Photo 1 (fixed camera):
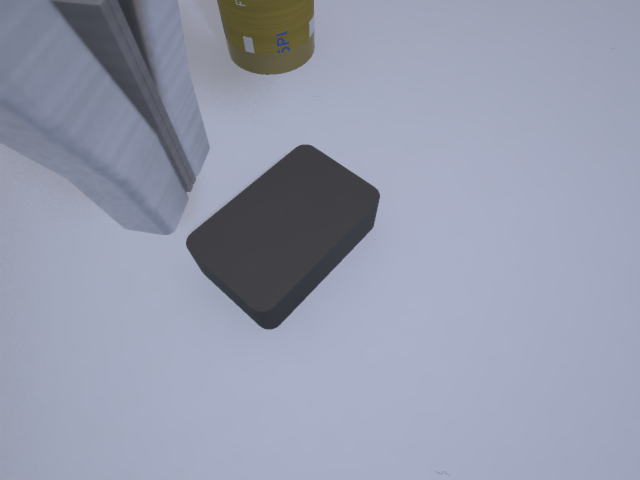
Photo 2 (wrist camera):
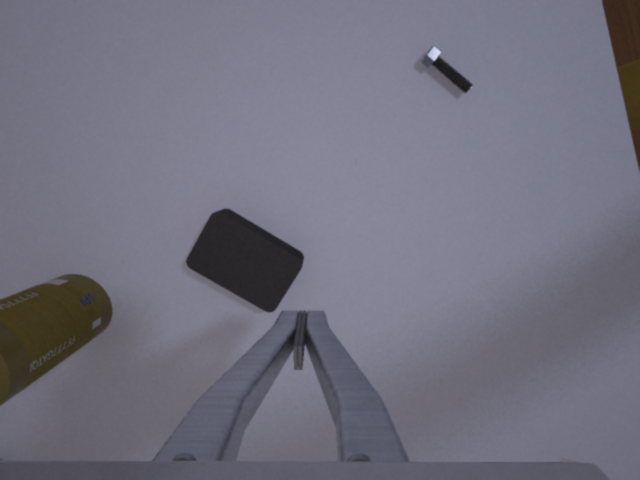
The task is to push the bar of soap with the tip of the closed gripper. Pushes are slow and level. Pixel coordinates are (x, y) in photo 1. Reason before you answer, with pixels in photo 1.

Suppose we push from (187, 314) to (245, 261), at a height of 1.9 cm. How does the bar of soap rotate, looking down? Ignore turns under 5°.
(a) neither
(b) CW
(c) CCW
Center of mass: (288, 230)
The line of the push goes through the center of mass.
That leaves almost no lever to turn it.
Answer: a
